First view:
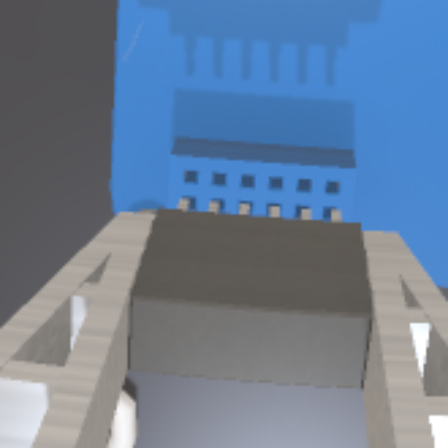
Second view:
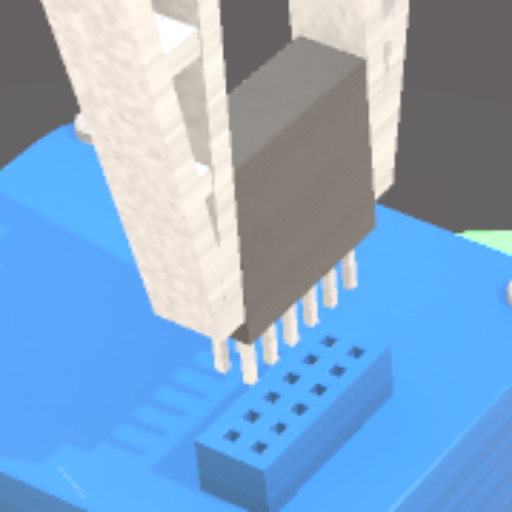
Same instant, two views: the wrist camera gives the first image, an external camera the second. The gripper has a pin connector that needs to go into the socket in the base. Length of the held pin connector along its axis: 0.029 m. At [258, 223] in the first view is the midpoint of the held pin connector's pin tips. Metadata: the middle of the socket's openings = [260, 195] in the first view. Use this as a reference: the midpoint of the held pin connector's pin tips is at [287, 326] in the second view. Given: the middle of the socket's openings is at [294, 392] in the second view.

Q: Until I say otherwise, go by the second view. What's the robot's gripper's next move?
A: It's lined up and straight, so slide it straight in.
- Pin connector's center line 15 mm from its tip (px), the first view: [253, 279]
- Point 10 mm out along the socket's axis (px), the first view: [258, 227]
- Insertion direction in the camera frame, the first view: [0.10, -0.16, 0.98]
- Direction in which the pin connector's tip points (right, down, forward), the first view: [0.10, -0.16, 0.98]
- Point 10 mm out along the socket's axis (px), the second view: [287, 320]
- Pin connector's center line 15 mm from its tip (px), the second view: [277, 213]
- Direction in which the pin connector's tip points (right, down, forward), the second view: [-0.01, 0.77, 0.64]
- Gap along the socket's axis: 9 mm
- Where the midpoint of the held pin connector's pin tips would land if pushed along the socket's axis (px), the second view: [293, 391]
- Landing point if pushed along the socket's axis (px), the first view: [261, 195]

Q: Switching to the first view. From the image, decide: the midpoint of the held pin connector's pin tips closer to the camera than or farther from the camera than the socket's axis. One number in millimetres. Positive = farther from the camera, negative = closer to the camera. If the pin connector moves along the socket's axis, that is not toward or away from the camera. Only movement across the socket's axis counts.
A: 0
